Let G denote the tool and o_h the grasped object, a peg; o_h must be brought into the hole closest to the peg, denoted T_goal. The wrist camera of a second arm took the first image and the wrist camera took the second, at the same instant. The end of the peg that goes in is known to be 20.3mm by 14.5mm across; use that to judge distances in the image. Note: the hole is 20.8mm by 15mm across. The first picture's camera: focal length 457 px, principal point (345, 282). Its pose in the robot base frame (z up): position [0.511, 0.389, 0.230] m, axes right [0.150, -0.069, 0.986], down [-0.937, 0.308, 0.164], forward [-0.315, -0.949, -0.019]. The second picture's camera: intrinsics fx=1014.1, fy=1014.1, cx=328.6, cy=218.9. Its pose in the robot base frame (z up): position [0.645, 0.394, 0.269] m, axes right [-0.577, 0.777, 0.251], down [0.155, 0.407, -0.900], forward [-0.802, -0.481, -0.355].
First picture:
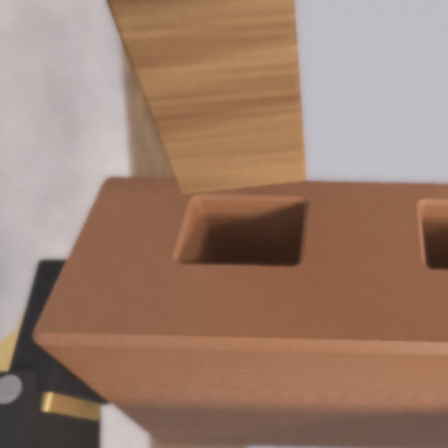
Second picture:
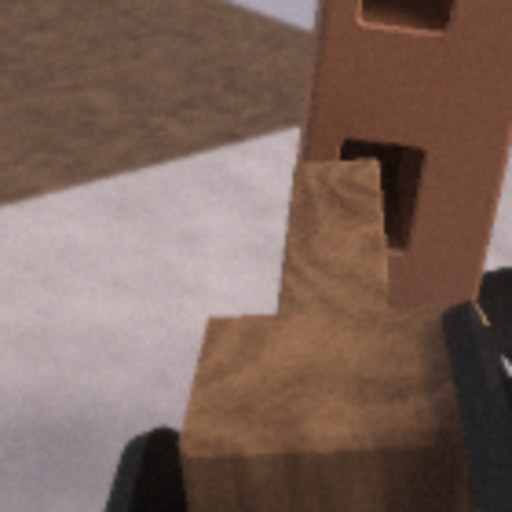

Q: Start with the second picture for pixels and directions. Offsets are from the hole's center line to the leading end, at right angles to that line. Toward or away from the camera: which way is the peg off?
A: Toward the camera

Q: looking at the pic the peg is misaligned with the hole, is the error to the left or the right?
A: to the left

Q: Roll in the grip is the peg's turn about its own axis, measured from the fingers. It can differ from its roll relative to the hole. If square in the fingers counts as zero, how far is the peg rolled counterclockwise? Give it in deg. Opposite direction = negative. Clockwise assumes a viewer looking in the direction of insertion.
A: -22

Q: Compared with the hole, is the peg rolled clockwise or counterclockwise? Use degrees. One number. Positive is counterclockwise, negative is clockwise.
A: 11

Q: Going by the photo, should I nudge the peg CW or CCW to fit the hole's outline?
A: Nudge it 11° CW.

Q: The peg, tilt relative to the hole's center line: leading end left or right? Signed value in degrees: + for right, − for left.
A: 1

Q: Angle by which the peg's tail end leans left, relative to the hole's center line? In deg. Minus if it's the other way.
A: 1

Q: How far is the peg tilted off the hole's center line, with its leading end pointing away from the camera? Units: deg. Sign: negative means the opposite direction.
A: 1
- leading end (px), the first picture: (242, 163)
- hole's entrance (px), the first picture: (243, 228)
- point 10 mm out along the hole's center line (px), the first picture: (232, 186)
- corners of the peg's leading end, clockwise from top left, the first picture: (188, 145), (292, 135), (300, 182), (187, 194)
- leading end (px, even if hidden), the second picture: (339, 212)
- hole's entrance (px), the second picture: (375, 198)
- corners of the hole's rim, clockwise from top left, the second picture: (342, 140), (425, 150), (406, 253), (327, 243)
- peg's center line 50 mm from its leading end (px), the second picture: (338, 374)
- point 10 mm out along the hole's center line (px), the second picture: (377, 222)
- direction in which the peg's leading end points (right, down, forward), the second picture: [0.01, -0.42, 0.91]
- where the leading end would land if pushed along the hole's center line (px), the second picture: (339, 191)
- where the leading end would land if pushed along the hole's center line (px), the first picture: (251, 201)

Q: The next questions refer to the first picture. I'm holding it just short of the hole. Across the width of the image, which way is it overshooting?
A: To the right.

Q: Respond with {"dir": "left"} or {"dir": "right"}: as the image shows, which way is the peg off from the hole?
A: {"dir": "right"}

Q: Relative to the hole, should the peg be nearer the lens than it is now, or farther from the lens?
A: Nearer

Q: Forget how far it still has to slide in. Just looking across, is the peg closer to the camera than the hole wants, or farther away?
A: farther away
